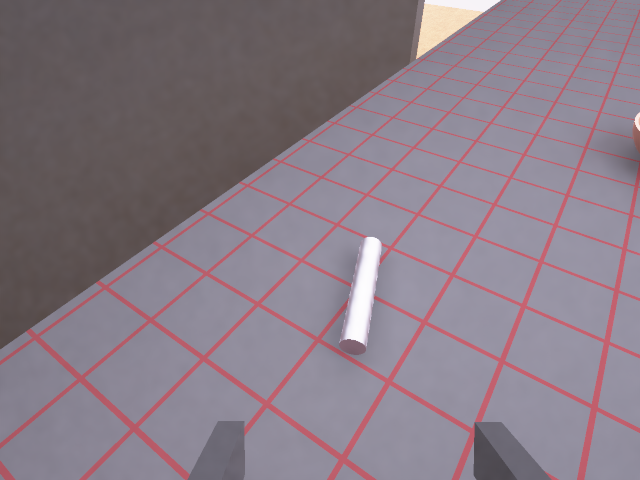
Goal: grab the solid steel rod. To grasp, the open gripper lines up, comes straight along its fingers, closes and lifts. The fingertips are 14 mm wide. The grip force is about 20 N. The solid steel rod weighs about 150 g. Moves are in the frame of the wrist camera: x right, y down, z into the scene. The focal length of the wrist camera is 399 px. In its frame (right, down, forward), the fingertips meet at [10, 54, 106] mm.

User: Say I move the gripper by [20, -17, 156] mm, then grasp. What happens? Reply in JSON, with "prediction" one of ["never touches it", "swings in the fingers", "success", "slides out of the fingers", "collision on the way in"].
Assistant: {"prediction": "success"}

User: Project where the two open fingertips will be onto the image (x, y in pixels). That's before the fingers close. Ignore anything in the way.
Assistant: [320, 296] and [412, 296]

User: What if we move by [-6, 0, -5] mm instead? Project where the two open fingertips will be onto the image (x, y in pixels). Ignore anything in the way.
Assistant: [218, 455] and [455, 455]

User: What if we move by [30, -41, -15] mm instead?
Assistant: [364, 297] and [630, 297]
